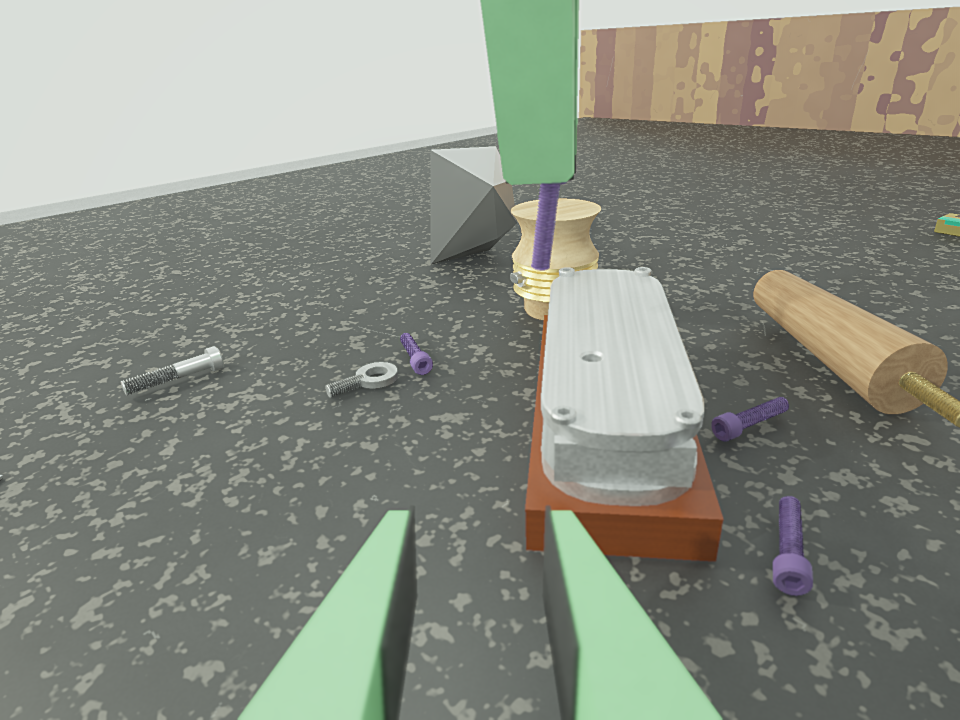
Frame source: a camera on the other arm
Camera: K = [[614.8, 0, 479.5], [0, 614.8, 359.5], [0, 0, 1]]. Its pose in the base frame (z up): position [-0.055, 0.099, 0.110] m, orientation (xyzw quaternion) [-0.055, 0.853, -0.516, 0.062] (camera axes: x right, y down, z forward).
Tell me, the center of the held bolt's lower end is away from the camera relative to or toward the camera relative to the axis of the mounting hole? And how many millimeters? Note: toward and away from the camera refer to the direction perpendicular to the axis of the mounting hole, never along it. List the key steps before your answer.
Tip at (540, 267), mounting hole at (592, 356)
Gap along the axis ≈ 25.2 mm
Pushed straight in, it lands at (540, 355)
Its miss has a component of 0.7 px away from the camera
Scale that way ≈ 1.67 px/mm
Offset = 0.7 / 1.67 = 0.4 mm
Final answer: away, 0.4 mm

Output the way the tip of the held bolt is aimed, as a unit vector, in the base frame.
[0.12, -0.04, -0.99]

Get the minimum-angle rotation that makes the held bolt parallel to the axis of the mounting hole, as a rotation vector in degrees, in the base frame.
[2, 7, 0]

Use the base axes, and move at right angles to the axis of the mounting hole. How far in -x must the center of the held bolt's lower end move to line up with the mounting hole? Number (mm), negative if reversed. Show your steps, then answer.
Move right ≈ 13.9 mm, along [-1.00, -0.03, 0.00]
Move away from the camera ≈ -0.4 mm, along [0.03, -1.00, 0.00]
x: 13.9 × -1.0 + -0.4 × 0.03 = -13.9 mm
Final answer: 13.9

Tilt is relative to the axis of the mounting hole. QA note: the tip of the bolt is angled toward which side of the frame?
Left

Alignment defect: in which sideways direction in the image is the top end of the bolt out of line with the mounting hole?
Right

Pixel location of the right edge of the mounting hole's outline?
(602, 356)

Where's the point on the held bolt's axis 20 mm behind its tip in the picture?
(549, 189)

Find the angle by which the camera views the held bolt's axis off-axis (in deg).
68°

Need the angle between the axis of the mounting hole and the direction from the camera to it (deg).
63°

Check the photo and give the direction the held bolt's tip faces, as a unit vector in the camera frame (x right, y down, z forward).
[-0.06, 0.86, 0.51]

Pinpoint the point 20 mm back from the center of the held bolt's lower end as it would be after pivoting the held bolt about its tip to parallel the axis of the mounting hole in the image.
(539, 188)
